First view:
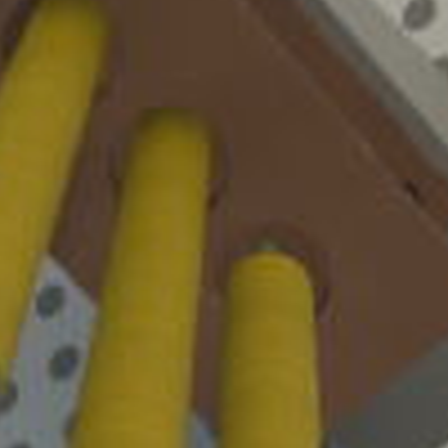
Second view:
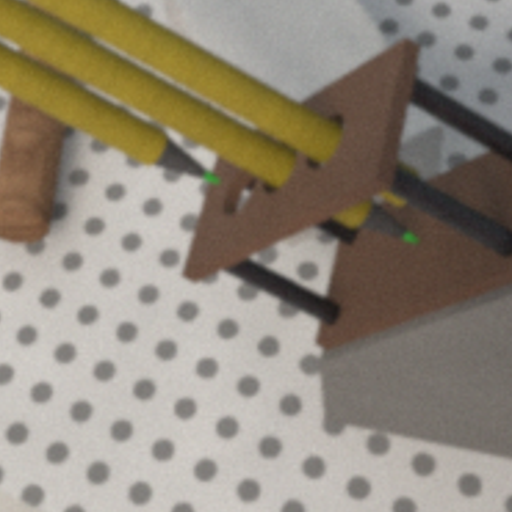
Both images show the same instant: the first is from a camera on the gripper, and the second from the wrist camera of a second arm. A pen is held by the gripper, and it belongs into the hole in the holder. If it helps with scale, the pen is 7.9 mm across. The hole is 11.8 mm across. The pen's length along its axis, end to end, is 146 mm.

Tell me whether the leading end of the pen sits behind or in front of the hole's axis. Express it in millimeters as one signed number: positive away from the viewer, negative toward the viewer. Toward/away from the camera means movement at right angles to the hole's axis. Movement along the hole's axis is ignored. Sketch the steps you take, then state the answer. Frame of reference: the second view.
The second view: leading end at x=219, y=182, hole at x=239, y=189
The first view: leading end at x=268, y=248, hole at x=271, y=279
Let g be the gap along the axis, d the offset away from the second view's camera, and s the offset downward in the second view
s ≈ 0.7 mm
In the second view it looks 4.3 mm out along the axis: 0.93 g + 0.38 d = 4.3
In the first view it looks -2.9 mm out along the axis: 0.29 g + 0.94 d - 0.17 s = -2.9
Solving: g = 6.7 mm, d = -5.0 mm
Final answer: -5.0
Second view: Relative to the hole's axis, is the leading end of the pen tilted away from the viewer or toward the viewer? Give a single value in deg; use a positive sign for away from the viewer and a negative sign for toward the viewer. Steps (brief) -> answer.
Leading end at x=219, y=182
30 mm back along its center line: x=90, y=113
If it were straight, that would be at x=90, y=113
The difference has a component of 0.0 px toward the viewer
At about 1.38 px/mm, that's 0.0 / 1.38 = 0.0 mm
Its back end leans asin(0.0 / 30) = 0° that way
Final answer: 0
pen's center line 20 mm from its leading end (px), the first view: x=268, y=312
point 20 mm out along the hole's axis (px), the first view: x=271, y=343
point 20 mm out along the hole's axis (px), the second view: x=157, y=145
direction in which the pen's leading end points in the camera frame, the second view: [0.82, 0.48, 0.31]
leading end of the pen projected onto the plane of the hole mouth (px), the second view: x=246, y=196
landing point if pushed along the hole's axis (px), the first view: x=268, y=229
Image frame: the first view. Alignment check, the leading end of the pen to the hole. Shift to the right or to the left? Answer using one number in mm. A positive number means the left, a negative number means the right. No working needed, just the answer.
-0.2
